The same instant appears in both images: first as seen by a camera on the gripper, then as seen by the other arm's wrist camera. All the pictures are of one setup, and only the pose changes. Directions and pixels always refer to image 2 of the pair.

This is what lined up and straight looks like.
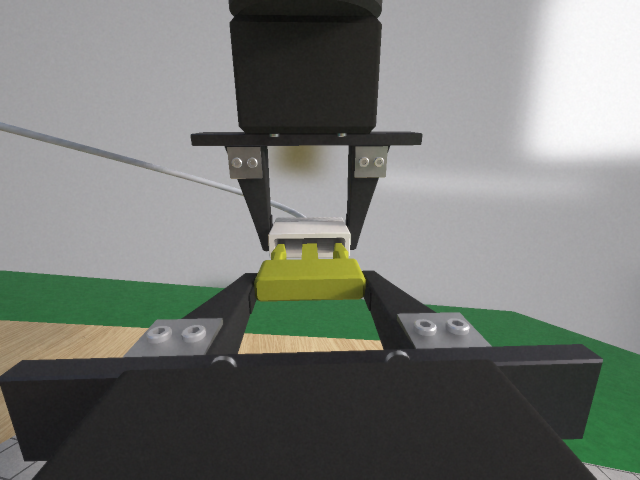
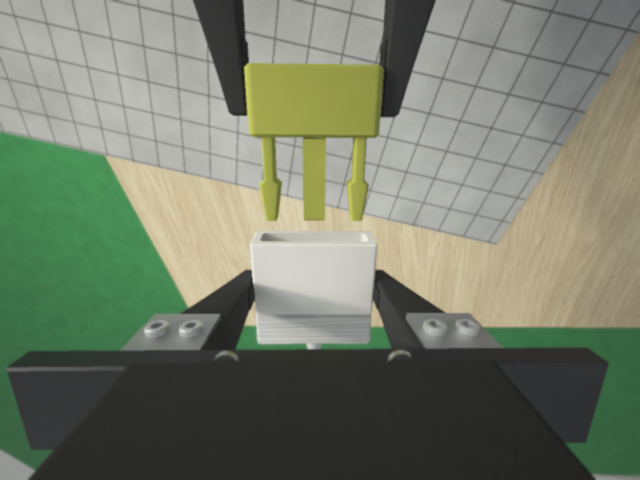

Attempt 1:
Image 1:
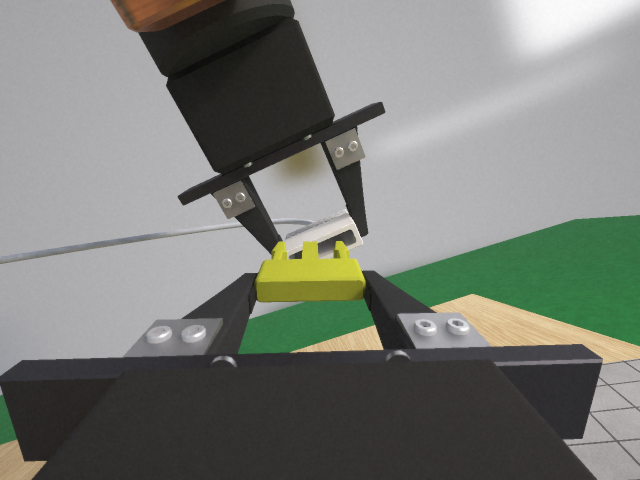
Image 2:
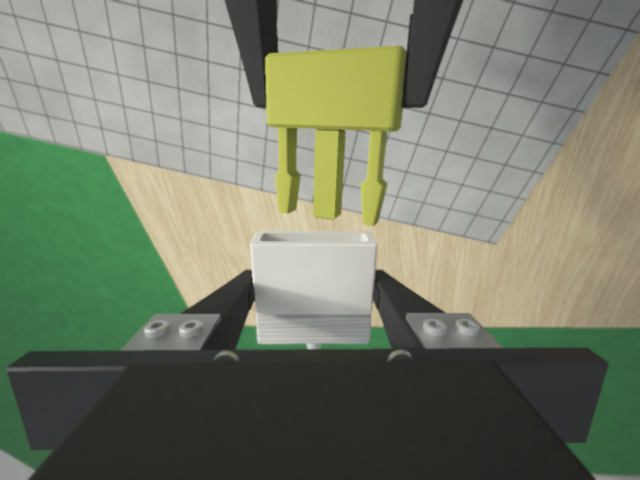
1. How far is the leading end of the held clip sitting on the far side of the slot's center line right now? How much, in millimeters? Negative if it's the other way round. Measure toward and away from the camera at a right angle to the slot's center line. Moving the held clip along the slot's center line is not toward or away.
-6.4
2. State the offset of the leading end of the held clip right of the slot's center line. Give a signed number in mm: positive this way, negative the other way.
4.6
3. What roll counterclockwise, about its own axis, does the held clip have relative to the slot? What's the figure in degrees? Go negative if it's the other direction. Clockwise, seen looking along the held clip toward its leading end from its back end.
-23.6
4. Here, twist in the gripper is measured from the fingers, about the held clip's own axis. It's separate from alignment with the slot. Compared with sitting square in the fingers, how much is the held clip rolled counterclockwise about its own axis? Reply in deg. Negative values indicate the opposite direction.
0.0
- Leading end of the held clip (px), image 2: (327, 216)
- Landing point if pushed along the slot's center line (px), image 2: (326, 244)

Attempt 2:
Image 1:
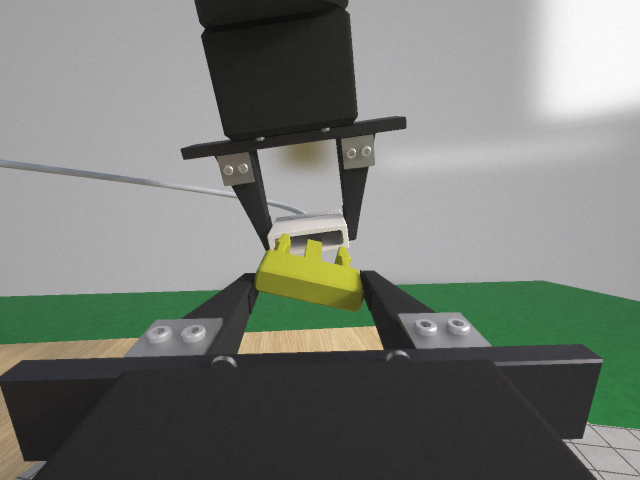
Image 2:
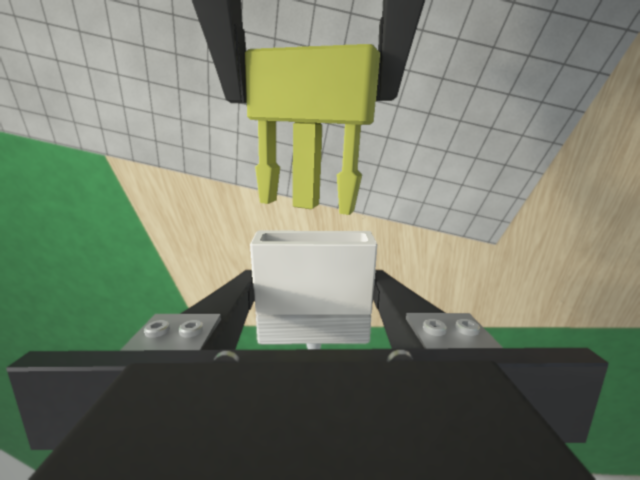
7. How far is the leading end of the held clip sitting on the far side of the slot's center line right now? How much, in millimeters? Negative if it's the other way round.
-0.7
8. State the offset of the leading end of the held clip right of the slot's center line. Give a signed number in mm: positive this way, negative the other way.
-2.8
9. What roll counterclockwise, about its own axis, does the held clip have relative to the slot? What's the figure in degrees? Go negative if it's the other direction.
-21.2
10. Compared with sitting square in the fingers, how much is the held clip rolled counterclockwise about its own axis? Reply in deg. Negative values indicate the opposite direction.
-13.7
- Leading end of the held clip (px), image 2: (306, 206)
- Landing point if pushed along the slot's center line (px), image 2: (306, 237)

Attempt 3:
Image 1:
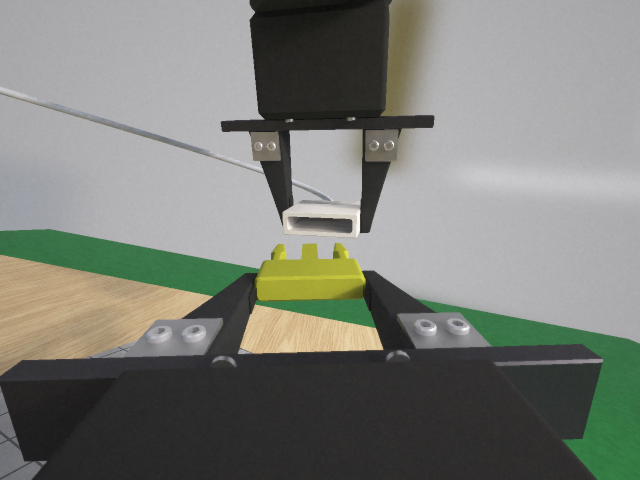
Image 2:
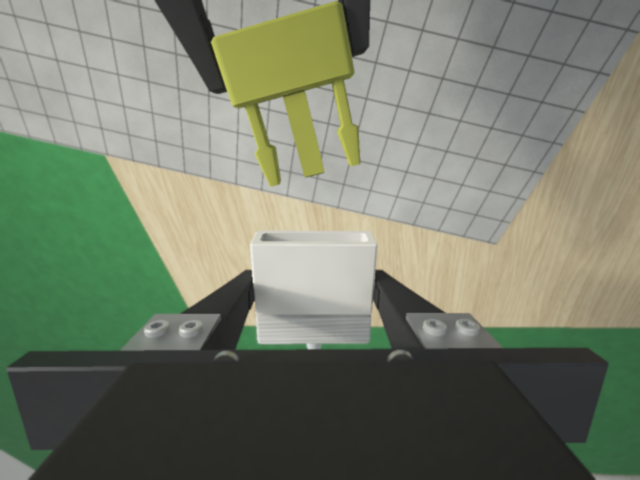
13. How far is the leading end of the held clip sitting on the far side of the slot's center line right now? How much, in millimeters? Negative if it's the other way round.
8.1
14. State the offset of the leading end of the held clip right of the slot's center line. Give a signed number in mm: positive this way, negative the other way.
0.2
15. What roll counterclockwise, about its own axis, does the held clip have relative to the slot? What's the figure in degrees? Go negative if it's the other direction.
0.0
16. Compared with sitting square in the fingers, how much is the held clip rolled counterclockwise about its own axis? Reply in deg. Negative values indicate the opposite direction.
0.0
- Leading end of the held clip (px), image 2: (314, 173)
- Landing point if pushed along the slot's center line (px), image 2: (314, 229)
